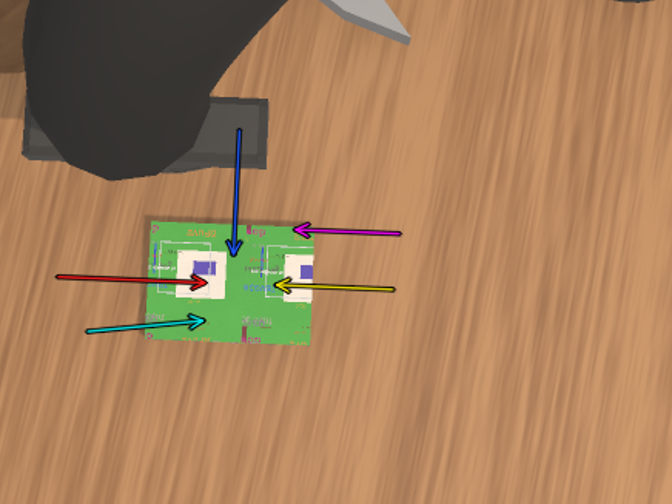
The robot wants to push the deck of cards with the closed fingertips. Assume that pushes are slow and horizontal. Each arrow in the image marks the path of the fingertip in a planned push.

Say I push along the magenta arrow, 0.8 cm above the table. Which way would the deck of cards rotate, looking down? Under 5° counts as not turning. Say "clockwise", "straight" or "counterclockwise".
counterclockwise
